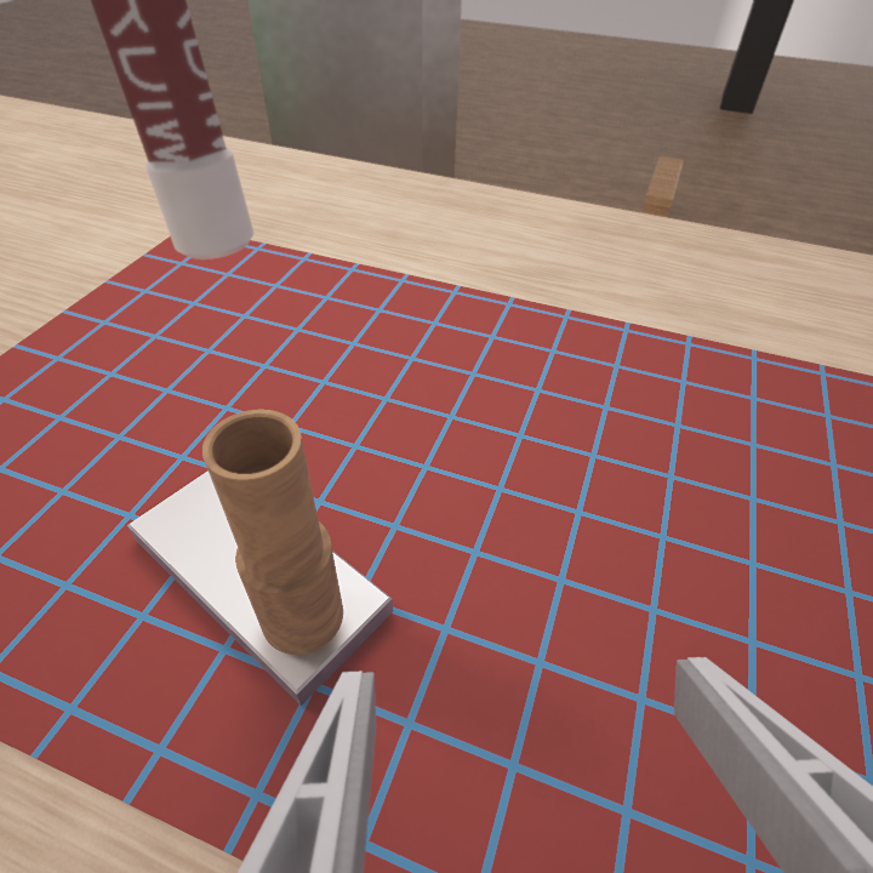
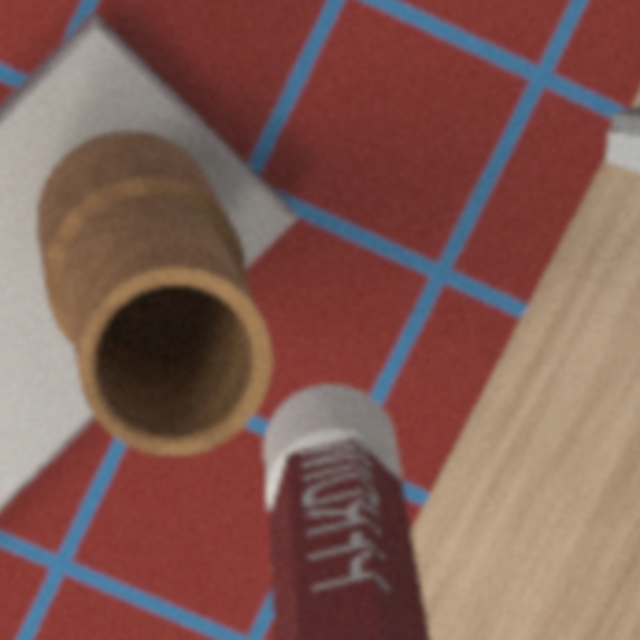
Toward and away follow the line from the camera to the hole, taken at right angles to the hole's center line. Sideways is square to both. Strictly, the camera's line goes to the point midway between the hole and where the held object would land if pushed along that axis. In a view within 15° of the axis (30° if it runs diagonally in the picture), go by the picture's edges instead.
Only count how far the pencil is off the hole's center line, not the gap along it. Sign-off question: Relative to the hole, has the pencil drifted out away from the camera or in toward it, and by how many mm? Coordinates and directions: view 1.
In toward the camera, 10 mm
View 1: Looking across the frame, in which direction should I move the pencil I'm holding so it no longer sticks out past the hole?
To the left.
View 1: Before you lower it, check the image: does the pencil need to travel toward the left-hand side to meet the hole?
Yes
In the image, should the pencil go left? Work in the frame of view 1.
Yes
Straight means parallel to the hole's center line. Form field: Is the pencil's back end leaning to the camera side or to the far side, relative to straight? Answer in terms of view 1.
The back end leans 7° to the far side.
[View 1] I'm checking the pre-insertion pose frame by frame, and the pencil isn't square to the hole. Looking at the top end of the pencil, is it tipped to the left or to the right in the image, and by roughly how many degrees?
To the left, about 2°
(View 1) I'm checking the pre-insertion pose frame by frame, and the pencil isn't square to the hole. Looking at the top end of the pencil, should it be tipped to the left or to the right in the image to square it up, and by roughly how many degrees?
To the right, about 2°
